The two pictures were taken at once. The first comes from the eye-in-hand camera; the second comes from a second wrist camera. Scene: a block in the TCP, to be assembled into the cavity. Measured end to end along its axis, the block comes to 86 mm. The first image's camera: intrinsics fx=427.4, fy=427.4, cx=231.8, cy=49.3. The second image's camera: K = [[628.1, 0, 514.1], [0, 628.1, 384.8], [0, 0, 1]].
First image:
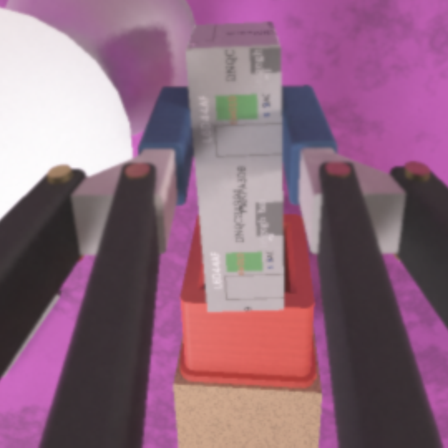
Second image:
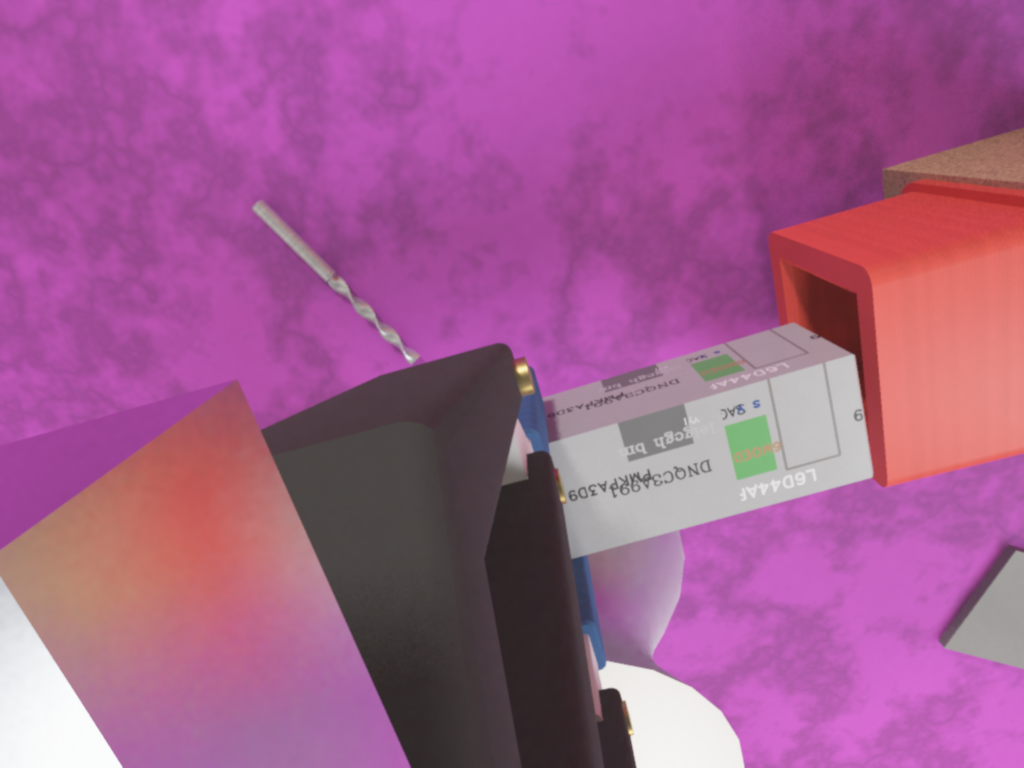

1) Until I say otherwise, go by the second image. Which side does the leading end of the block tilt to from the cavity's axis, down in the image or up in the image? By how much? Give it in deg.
1 deg up
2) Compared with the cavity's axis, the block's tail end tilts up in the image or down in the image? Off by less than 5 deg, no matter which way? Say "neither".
neither
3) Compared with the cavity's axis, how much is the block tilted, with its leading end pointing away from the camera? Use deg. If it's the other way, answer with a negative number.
-1
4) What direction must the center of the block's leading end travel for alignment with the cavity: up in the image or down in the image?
Up
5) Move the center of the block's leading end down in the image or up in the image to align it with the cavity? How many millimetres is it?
9 mm up
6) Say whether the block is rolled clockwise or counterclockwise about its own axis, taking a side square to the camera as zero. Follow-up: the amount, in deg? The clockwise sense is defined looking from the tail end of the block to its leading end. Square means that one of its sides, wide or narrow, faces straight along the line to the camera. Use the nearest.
26 deg clockwise
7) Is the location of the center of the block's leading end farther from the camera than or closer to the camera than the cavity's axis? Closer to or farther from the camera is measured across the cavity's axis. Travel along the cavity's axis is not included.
Closer
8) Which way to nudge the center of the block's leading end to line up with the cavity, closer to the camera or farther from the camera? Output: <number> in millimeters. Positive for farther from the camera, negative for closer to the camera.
17
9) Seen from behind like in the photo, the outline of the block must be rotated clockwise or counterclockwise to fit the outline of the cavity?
clockwise
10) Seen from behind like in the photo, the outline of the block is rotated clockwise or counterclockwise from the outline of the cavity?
counterclockwise
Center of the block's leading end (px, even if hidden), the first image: (244, 280)
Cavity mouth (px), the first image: (248, 253)
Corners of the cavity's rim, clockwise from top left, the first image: (213, 223), (286, 226), (290, 288), (203, 284)
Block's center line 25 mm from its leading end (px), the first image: (242, 219)
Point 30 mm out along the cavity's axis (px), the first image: (247, 186)
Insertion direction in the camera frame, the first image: [0.02, 0.95, 0.32]
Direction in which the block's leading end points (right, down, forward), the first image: [0.05, 0.95, 0.32]
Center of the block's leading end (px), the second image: (832, 394)
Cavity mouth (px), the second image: (821, 349)
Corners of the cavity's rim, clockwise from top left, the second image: (783, 267), (851, 300), (865, 442), (799, 386)
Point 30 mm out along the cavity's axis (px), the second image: (684, 386)
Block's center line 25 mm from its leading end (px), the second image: (702, 431)
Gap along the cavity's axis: 7 mm
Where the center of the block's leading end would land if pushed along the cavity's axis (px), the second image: (869, 384)
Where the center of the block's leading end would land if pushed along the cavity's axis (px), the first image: (245, 296)
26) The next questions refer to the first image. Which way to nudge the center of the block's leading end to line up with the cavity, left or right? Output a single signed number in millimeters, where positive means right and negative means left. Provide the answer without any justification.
1
